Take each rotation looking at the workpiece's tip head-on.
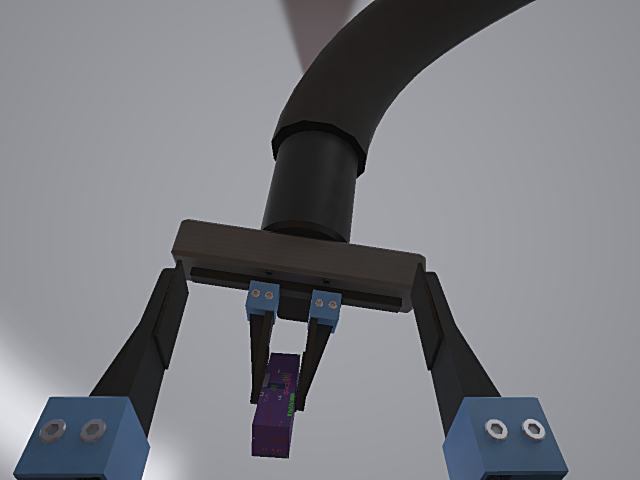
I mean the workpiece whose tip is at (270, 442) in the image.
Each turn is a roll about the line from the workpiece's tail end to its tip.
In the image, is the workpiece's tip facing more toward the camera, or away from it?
Toward
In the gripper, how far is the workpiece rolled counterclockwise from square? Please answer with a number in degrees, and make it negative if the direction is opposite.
+5
